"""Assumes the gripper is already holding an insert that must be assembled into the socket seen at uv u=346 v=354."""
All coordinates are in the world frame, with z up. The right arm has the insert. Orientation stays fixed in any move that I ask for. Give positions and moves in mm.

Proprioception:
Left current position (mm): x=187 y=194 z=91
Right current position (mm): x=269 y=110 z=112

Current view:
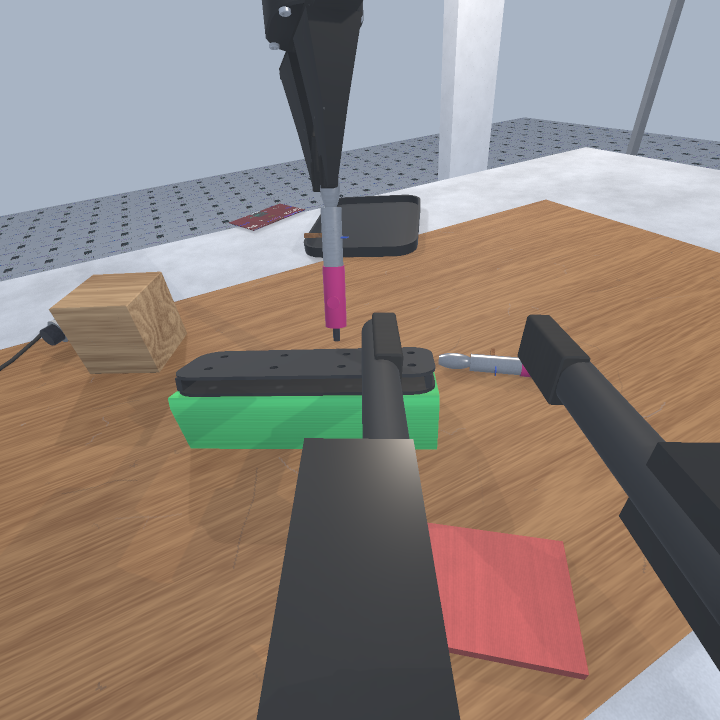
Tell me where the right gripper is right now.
x=269 y=110 z=112
